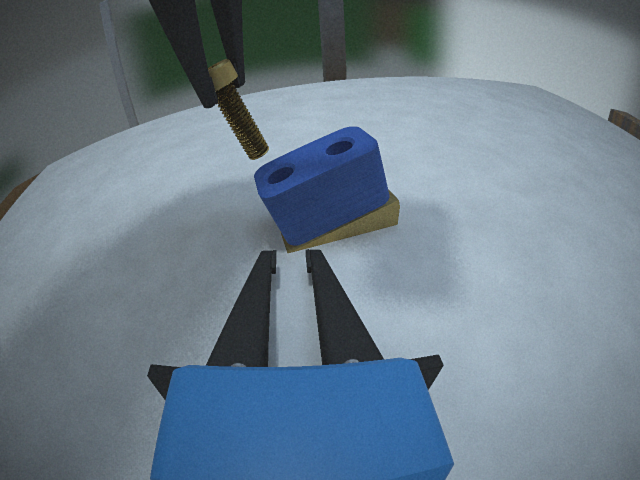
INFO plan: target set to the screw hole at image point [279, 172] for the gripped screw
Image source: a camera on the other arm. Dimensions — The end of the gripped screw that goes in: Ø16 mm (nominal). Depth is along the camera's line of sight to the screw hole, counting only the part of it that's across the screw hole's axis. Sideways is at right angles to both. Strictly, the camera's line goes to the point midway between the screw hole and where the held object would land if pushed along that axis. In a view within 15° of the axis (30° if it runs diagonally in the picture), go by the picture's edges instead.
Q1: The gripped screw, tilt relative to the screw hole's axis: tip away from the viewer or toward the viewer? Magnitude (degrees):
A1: away, 1°

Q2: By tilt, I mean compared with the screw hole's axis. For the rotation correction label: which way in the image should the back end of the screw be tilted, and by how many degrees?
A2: Right, 2°

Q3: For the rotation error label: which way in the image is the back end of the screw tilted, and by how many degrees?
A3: Left, 2°

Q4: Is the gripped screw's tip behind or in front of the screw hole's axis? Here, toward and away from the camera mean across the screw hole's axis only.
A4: behind

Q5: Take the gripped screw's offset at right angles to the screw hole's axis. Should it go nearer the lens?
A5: Yes
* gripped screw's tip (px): (259, 153)
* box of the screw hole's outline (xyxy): [266, 164, 292, 181]
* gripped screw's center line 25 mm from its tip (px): (241, 123)
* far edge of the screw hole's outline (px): (276, 167)
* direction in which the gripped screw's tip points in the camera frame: [0.34, 0.61, 0.71]
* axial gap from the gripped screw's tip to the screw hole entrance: 5.0 mm
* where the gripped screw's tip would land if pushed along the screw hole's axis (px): (262, 159)
